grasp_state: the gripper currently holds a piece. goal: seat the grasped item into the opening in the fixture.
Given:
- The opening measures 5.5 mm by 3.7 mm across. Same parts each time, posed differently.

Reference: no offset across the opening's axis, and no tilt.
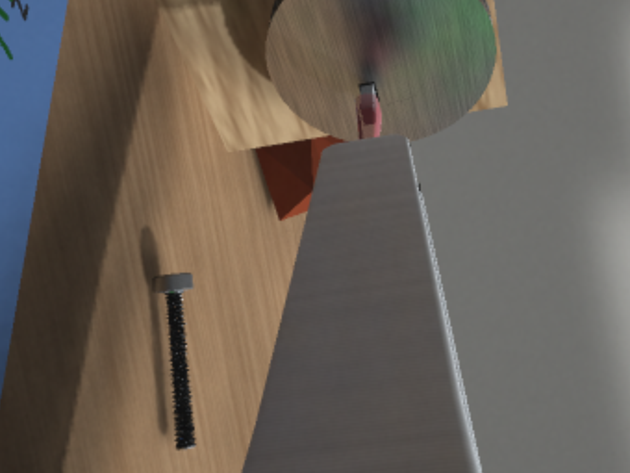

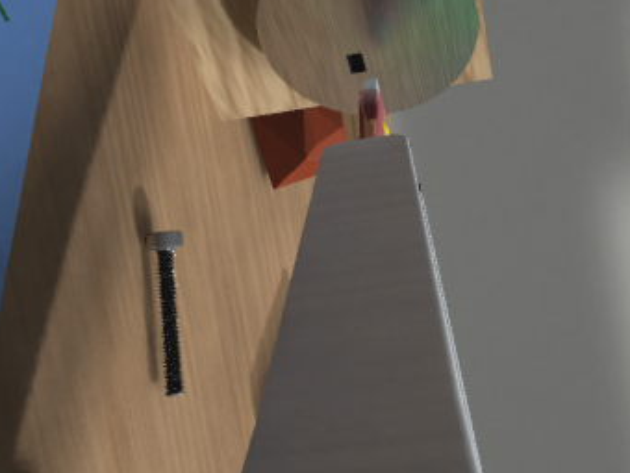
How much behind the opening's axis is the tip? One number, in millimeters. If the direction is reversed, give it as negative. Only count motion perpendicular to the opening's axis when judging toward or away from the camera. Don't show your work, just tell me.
-1
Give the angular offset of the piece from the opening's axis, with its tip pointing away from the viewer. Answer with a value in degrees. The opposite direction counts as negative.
-2
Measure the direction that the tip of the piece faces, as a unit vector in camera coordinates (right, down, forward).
[0.03, -0.72, 0.69]

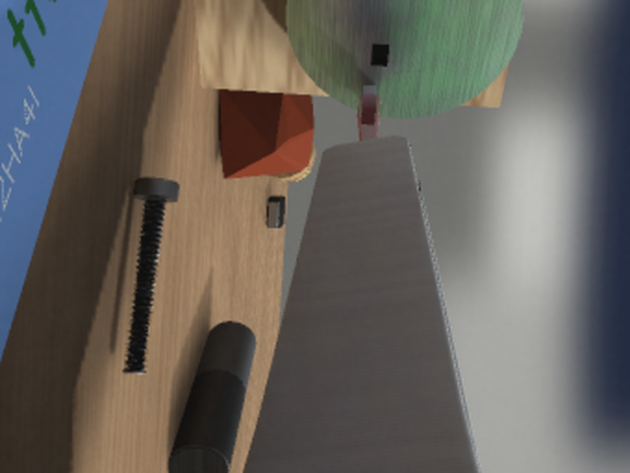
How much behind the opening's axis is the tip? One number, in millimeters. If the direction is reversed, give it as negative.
+10
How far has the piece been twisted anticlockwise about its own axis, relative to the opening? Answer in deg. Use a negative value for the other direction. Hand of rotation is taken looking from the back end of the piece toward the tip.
+1
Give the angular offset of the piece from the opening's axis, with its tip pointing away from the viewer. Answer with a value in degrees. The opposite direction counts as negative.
-3
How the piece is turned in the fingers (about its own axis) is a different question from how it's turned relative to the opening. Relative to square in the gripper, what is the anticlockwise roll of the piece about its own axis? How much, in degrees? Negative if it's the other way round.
-16
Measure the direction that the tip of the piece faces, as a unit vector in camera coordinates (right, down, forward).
[-0.01, -0.68, 0.73]

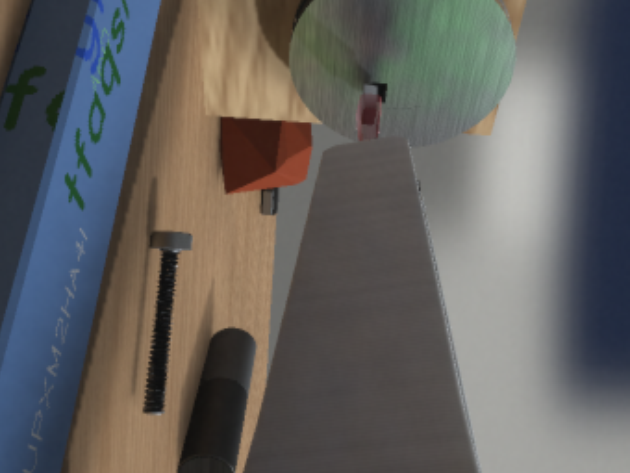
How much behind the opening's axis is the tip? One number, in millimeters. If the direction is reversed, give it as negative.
-1
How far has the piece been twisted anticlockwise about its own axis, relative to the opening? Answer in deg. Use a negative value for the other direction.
-5
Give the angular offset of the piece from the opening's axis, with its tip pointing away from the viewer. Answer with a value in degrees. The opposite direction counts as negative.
0
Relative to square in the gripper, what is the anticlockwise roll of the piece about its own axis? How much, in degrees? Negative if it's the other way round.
-23
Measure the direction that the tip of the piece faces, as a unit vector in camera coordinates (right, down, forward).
[-0.01, -0.68, 0.73]

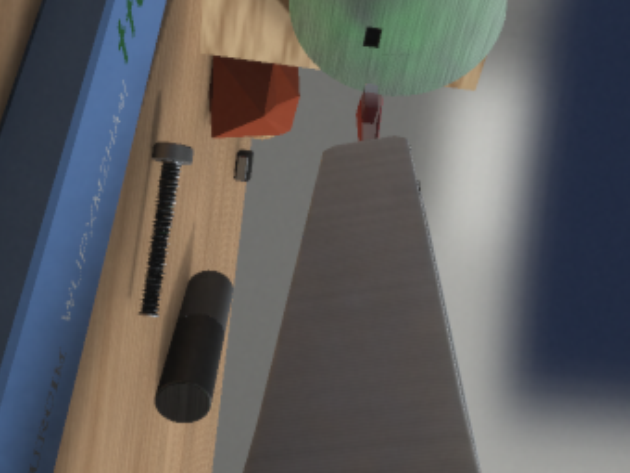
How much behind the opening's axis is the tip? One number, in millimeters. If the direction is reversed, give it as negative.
+4
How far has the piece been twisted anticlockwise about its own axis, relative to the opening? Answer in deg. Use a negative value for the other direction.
-3
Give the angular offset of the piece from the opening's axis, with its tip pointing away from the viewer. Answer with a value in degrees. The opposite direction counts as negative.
-1
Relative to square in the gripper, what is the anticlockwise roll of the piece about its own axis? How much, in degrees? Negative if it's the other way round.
-25
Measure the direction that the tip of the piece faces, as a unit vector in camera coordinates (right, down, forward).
[0.00, -0.69, 0.72]

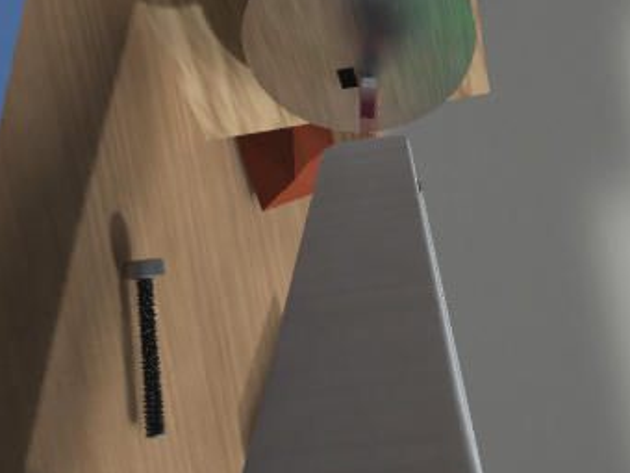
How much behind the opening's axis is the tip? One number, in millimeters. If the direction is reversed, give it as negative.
+1
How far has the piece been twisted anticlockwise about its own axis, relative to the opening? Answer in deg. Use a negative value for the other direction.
-18
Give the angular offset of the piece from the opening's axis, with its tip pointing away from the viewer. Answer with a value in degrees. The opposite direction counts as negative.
-4
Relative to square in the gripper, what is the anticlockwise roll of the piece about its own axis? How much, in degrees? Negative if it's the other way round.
-18
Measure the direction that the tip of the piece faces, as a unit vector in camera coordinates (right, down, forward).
[-0.01, -0.73, 0.69]

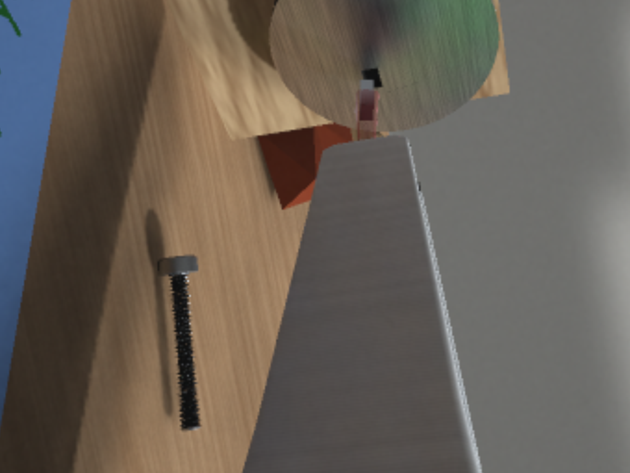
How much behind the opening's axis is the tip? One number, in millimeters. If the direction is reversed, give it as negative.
0
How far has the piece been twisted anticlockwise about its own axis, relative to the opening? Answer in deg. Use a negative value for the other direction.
-16
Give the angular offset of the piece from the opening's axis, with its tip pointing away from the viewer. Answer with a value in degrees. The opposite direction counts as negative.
-3
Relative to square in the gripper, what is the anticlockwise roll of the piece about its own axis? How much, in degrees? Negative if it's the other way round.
-16
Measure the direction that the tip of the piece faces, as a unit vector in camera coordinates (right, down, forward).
[-0.03, -0.71, 0.70]

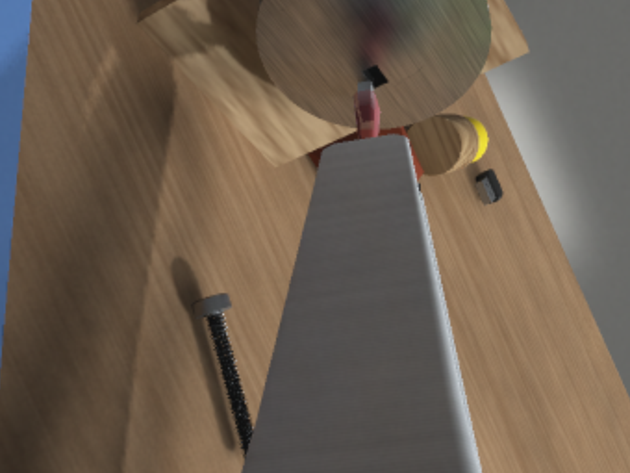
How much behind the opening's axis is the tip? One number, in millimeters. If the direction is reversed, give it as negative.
+3
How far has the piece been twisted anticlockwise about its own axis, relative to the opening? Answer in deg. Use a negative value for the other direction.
-18
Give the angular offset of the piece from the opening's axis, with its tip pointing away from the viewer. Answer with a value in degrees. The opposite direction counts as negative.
-1
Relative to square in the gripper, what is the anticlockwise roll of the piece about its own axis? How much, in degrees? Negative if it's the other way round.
0
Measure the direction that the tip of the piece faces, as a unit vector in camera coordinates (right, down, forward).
[-0.03, -0.70, 0.71]
